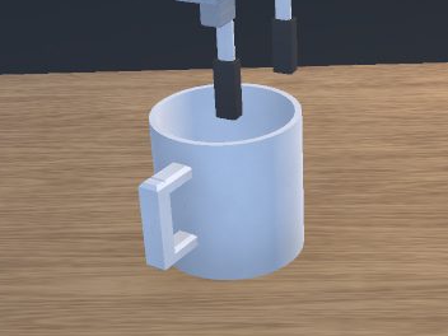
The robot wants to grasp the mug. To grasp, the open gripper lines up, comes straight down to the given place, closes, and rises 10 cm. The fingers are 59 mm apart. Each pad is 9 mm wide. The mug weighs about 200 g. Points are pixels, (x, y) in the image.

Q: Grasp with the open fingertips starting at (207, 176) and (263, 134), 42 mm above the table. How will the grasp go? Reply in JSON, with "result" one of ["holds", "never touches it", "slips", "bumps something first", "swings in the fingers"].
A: {"result": "holds"}
